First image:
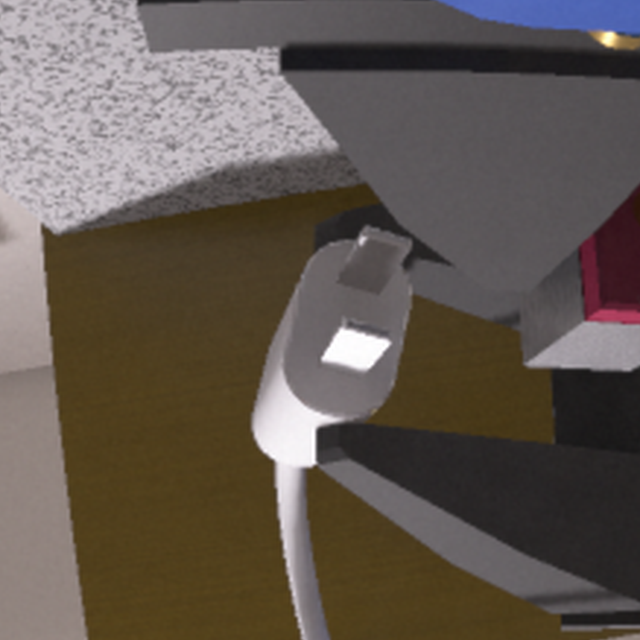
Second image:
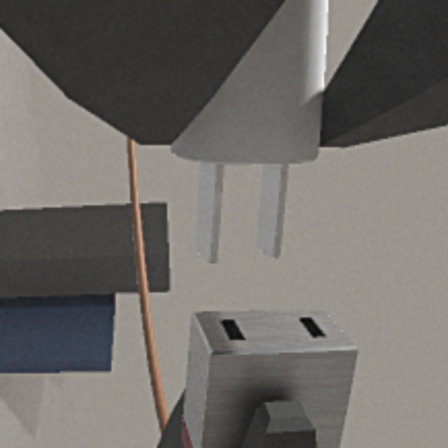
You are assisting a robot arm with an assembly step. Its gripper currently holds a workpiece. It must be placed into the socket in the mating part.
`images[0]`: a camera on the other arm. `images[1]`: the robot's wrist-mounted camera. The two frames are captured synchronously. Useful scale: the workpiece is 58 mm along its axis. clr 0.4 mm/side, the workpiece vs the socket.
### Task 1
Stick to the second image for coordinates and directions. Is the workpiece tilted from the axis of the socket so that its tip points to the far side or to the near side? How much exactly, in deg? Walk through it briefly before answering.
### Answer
If it were straight, the workpiece would be seen about 71° from end-on
It's seen about 72° from end-on
Its tail end leans 72 - 71 = 1° to the far side, so its tip points to the near side
Final answer: near side, 1°

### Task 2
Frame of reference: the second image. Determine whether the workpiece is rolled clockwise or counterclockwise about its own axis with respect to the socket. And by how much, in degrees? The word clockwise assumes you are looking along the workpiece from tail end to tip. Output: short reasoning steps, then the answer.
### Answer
Across its tip, its midline runs from (201,258) to (271,253)
Matched to the socket, that would run from (198,255) to (274,256)
So it's rolled about 13° counterclockwise
Final answer: counterclockwise, 13°

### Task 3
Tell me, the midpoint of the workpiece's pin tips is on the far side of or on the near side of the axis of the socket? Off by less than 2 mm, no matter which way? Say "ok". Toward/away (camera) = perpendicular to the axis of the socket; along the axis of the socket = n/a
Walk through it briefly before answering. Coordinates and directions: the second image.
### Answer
The second image: tip at (237,256), socket at (272,328)
The first image: tip at (378,281), socket at (570,283)
Let g be the gap along the axis, d the offset away from the second image's camera, and s the offset to the right in the second image
s ≈ -7.0 mm
In the second image it looks 12.1 mm out along the axis: 0.91 g + 0.41 d + 0.01 s = 12.1
In the first image it looks 17.8 mm out along the axis: 0.5 g + 0.8 d + 0.33 s = 17.8
Solving: g = 2.9 mm, d = 23.4 mm
Final answer: far side

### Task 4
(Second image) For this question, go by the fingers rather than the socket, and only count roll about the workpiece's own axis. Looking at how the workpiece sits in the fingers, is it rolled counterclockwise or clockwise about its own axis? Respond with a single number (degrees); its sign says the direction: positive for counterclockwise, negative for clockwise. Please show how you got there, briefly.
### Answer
Across its tip, its midline runs from (201,258) to (271,253)
Square in the fingers, that would run from (198,255) to (274,256)
So it's rolled about 13° counterclockwise
Final answer: 13

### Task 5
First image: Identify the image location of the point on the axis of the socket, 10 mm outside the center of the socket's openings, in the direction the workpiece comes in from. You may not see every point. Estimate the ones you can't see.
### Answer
(542,307)

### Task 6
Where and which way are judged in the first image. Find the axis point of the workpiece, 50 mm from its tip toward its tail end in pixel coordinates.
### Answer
(312,382)

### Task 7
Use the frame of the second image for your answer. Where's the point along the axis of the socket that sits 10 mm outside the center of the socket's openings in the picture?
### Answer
(279,265)

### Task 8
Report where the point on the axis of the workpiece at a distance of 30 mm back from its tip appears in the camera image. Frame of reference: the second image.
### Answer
(249,87)

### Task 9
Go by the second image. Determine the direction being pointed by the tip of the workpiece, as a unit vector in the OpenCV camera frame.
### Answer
[-0.01, 0.95, 0.32]

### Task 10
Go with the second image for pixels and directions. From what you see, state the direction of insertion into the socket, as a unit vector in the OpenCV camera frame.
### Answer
[0.00, 0.94, 0.33]

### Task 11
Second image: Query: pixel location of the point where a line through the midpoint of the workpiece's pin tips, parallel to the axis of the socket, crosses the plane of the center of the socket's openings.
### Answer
(236,271)

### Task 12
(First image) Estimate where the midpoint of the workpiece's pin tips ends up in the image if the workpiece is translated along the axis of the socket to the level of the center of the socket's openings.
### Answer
(383,273)

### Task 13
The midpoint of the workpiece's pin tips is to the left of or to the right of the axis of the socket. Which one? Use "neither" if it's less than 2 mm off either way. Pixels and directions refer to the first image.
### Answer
left
